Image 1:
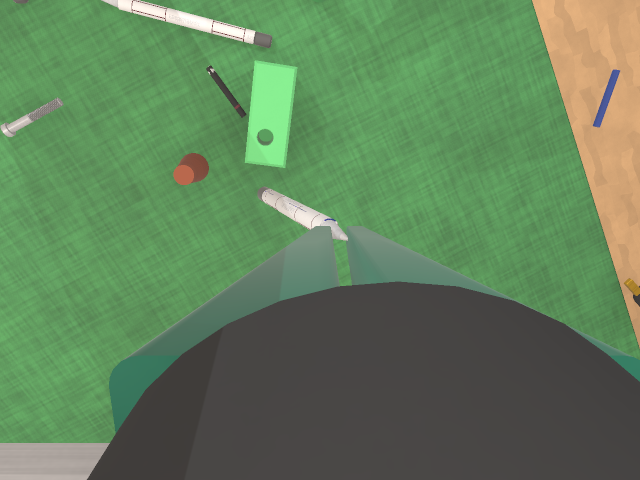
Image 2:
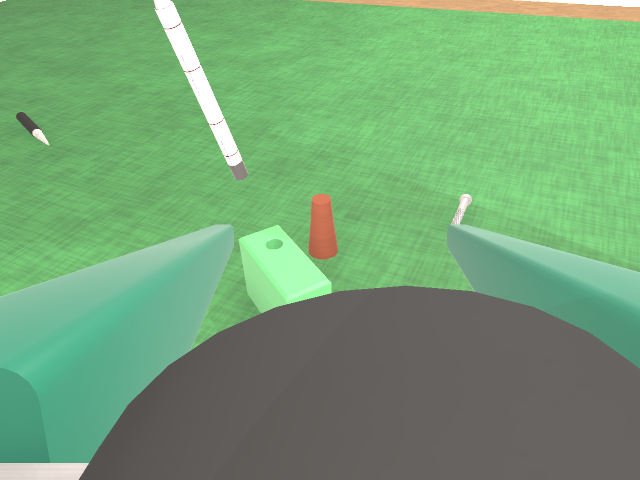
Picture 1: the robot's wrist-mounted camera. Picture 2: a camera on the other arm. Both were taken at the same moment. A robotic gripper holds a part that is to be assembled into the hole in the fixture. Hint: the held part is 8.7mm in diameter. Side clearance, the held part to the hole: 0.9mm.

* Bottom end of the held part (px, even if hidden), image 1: (263, 193)
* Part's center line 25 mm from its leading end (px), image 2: (226, 142)
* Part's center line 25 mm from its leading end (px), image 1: (275, 199)
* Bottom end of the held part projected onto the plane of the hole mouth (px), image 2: (248, 220)
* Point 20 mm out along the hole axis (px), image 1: (265, 139)
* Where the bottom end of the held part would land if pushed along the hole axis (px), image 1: (264, 185)
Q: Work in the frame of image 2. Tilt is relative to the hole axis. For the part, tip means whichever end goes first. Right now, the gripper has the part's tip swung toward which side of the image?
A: Right
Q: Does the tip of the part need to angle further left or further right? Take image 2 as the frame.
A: Further left
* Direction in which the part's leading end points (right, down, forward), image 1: [-0.37, -0.23, 0.90]
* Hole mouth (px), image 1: (265, 137)
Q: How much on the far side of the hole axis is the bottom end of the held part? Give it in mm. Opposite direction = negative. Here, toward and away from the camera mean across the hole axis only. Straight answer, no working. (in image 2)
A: +28.4
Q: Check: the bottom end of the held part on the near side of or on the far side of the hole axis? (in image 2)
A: Far side
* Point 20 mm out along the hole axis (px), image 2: (270, 215)
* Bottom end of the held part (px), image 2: (241, 176)
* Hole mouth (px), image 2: (274, 243)
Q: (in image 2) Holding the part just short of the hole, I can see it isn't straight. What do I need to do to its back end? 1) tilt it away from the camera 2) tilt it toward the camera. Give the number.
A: 1
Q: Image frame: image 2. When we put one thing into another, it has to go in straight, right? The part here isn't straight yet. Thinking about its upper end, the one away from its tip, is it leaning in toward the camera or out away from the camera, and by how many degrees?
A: In toward the camera, 8 degrees.
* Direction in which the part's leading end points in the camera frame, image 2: [0.23, 0.66, 0.71]
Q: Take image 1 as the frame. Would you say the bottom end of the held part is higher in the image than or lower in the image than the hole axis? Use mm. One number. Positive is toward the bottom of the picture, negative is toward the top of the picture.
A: +31.4
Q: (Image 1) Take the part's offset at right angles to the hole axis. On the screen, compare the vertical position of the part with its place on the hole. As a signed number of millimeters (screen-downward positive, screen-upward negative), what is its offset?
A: +31.4 mm
